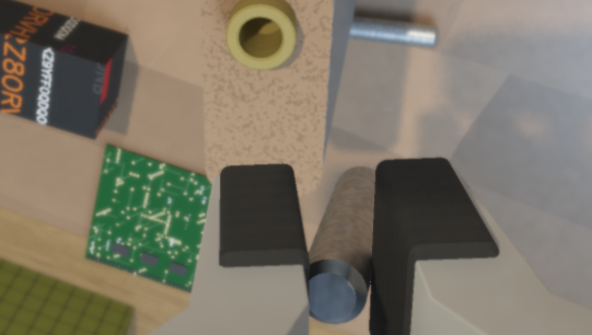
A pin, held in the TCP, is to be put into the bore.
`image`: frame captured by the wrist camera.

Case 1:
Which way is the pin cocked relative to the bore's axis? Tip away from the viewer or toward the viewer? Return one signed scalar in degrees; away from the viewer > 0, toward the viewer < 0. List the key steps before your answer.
If it were straight, the pin would be seen about 34° from end-on
It's seen about 19° from end-on
Its back end leans 34 - 19 = 15° toward the viewer, so its tip points away from the viewer
So: 15

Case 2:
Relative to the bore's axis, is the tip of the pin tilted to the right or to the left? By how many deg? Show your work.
Tip at (362,189)
30 mm back along its center line: (338,267)
If it were straight, that would be at (367,323)
The difference has a component of 34.6 px to the left
At about 8.16 px/mm, that's 34.6 / 8.16 = 4.2 mm
Its back end leans asin(4.2 / 30) = 8° that way, so its tip points to the right
So: right, 8 deg

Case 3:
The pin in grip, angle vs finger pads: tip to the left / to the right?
right

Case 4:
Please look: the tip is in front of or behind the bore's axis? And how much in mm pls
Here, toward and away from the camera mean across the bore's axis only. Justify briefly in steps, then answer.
Tip at (362,189), bore at (260,38)
Gap along the axis ≈ 43.8 mm
Pushed straight in, it lands at (357,64)
Its miss has a component of 20.6 px away from the viewer
Scale that way ≈ 4.67 px/mm
Offset = 20.6 / 4.67 = 4.4 mm
So: behind, 4.4 mm
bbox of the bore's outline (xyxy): [238, 18, 282, 59]
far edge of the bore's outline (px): (259,59)
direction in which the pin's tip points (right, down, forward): [0.25, -0.32, 0.91]
